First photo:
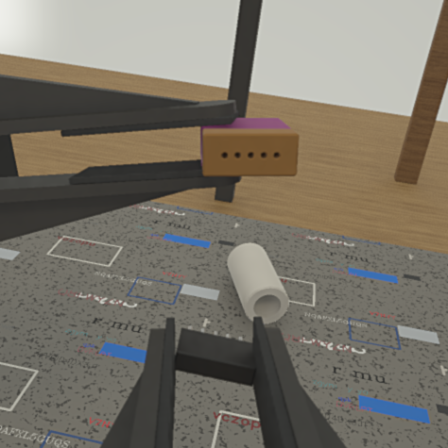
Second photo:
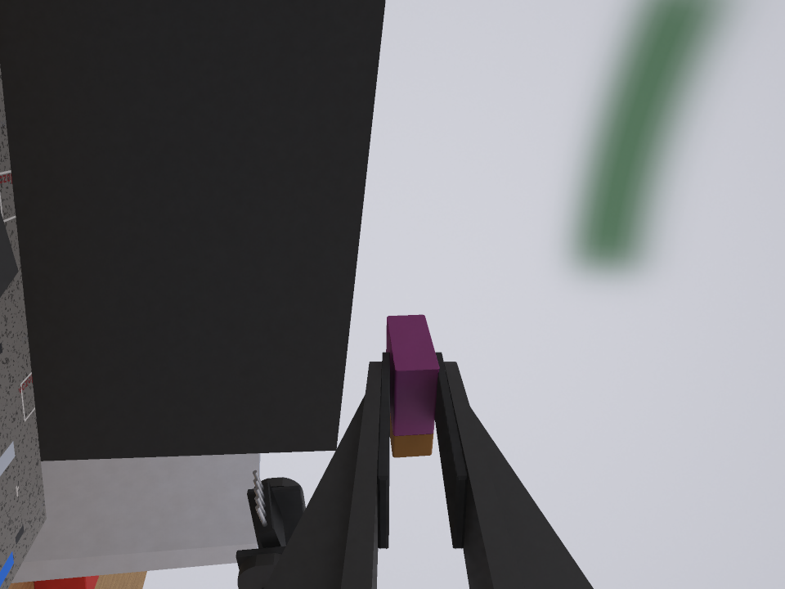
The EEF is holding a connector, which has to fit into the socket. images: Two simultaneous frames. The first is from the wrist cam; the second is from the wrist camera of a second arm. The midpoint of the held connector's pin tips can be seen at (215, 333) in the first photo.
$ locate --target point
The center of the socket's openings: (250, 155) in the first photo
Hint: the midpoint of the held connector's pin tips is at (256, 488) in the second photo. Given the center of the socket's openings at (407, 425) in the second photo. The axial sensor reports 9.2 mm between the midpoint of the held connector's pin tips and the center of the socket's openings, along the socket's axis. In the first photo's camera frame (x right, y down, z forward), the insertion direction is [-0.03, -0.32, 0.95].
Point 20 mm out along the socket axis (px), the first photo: (264, 178)
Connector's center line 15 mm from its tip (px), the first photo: (214, 361)
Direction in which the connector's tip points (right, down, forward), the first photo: [0.03, -0.16, 0.99]
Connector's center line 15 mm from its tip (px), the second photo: (274, 532)
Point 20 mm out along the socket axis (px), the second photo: (404, 483)
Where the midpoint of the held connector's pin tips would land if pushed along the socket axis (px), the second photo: (250, 459)
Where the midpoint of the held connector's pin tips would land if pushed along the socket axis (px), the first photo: (213, 312)

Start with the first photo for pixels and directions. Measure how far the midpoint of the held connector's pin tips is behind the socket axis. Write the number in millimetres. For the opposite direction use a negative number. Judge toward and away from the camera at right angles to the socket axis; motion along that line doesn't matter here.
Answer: 31.4

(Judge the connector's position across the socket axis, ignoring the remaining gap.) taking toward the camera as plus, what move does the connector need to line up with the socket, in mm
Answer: +31.4 mm

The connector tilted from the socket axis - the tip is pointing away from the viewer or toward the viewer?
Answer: Away

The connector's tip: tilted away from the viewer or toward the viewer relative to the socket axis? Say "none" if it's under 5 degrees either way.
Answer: Away

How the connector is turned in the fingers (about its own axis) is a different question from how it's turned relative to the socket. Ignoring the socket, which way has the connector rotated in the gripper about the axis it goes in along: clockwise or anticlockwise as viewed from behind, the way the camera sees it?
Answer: clockwise

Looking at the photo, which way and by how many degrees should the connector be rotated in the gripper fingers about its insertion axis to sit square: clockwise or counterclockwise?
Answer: counterclockwise, 12°

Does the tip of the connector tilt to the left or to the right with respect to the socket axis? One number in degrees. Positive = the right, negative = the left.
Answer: 1

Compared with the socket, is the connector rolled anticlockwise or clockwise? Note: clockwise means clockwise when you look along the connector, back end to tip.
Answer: Clockwise
